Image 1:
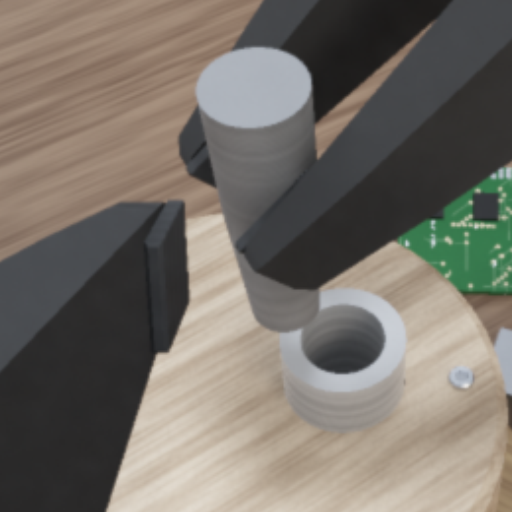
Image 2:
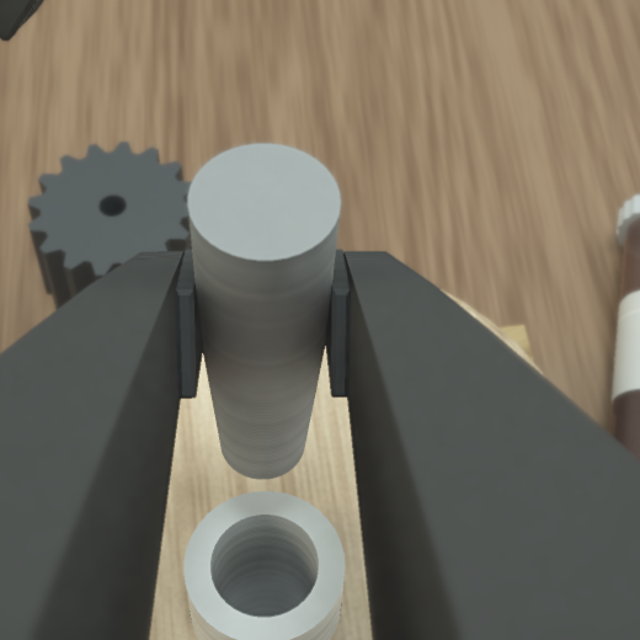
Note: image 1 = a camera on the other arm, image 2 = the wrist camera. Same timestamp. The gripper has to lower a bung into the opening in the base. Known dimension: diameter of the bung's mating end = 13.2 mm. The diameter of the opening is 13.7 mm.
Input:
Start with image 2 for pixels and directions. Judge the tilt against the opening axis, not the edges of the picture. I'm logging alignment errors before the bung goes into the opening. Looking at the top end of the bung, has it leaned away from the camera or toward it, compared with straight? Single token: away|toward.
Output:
away
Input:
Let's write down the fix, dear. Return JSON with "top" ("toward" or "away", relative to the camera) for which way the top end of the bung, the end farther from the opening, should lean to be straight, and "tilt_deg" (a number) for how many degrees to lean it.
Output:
{"top": "toward", "tilt_deg": 2}
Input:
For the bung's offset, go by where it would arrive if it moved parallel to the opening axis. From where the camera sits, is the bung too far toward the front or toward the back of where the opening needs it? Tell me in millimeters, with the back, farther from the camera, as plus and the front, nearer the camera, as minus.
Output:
+9.3 mm
